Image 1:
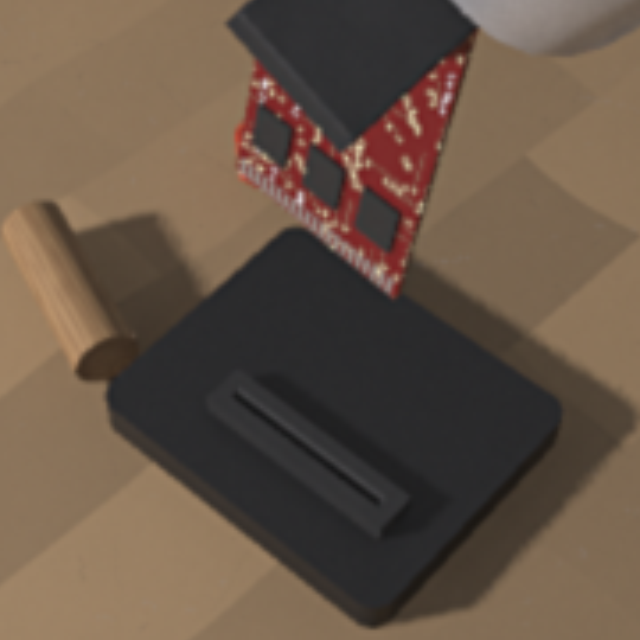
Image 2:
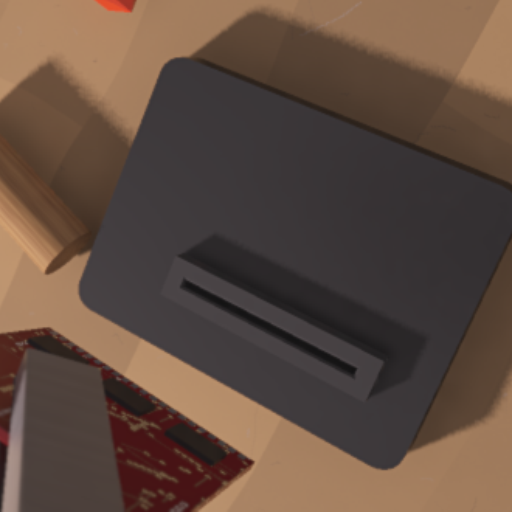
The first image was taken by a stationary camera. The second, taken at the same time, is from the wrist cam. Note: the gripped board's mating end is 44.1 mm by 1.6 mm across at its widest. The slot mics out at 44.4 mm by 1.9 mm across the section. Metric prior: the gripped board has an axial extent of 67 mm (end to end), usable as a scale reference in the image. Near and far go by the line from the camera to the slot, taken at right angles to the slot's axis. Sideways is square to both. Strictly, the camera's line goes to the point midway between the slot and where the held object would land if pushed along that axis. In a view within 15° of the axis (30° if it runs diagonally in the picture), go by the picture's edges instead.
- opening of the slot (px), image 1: (306, 446)
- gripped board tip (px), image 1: (315, 230)
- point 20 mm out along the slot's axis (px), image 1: (306, 399)
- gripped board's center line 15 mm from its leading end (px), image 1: (328, 175)
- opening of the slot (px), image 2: (266, 326)
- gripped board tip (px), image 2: (145, 394)
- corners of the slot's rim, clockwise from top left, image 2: (185, 279), (356, 368), (353, 375), (182, 286)
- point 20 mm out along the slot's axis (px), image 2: (239, 342)
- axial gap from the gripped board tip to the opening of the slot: 78.5 mm
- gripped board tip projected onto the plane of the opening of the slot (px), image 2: (270, 318)
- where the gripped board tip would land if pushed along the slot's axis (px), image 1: (313, 440)
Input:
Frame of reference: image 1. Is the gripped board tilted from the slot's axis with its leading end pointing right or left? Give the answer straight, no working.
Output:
left
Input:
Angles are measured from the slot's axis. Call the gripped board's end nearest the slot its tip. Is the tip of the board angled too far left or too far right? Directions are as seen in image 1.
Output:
Too far left
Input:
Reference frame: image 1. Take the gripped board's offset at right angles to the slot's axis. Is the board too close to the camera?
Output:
No.
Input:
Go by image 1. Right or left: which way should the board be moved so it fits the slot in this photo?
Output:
left
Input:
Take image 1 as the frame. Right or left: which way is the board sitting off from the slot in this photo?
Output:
right
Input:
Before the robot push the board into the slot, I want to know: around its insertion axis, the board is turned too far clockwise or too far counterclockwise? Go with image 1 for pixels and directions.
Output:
Too far clockwise
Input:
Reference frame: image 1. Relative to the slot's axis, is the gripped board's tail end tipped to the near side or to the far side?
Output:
far side
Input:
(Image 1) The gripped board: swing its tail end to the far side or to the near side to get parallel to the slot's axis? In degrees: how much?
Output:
near side, 6 deg
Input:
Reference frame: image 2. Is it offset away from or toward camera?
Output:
Toward
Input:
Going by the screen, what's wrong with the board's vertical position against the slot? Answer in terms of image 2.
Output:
It's high
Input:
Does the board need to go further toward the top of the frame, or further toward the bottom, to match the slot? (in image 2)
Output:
Further toward the bottom
